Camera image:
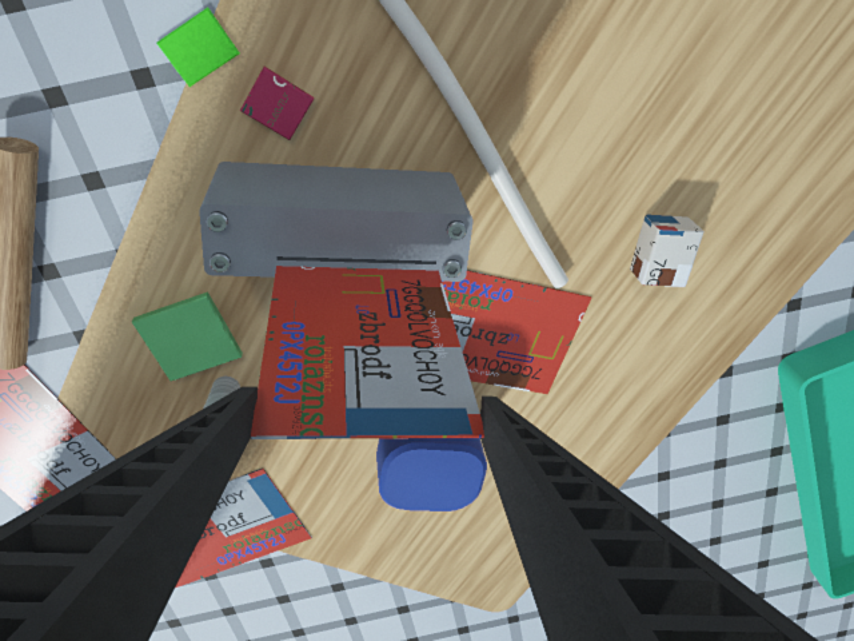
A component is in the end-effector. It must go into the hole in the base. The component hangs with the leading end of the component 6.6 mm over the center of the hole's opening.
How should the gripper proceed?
It's lined up and straight, so guide it straight in.
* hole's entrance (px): (357, 260)
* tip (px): (358, 269)
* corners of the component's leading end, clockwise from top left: (280, 265), (434, 270), (434, 272), (280, 268)
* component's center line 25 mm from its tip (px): (361, 306)
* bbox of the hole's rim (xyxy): [279, 256, 433, 264]
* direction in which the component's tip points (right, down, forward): [-0.12, -0.51, 0.85]
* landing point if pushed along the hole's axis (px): (358, 260)
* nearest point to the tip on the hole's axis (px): (358, 269)
